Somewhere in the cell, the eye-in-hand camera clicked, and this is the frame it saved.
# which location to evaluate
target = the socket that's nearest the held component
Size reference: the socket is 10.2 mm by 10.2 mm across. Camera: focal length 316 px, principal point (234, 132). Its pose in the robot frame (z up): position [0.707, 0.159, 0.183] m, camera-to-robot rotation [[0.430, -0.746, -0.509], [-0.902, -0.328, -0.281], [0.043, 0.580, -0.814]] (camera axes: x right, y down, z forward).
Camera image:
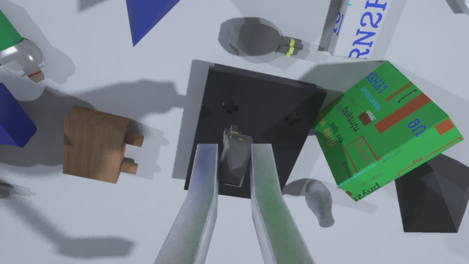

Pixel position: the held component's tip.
(232, 132)
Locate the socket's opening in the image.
(230, 107)
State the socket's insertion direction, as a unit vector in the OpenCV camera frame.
[-0.04, -0.58, 0.81]
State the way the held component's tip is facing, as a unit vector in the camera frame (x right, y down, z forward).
[-0.04, -0.41, 0.91]
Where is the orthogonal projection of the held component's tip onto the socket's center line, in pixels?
(231, 127)
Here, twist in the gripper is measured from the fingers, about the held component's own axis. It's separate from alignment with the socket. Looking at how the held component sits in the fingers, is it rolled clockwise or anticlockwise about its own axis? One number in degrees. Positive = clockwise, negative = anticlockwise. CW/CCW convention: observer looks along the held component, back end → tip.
+14
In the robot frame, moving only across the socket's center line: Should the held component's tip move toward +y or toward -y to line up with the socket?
+y
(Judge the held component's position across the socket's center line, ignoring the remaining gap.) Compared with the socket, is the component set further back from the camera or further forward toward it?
Further back
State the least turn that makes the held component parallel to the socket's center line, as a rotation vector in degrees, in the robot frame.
[5, -10, 0]
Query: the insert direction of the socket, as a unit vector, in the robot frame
[0.00, 0.00, -1.00]
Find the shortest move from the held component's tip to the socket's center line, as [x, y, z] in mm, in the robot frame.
[2.7, 1.6, 0.0]
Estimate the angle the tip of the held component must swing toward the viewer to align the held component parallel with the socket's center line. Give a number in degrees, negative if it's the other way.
+11
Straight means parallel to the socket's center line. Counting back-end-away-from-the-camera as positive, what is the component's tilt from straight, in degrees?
-11 degrees
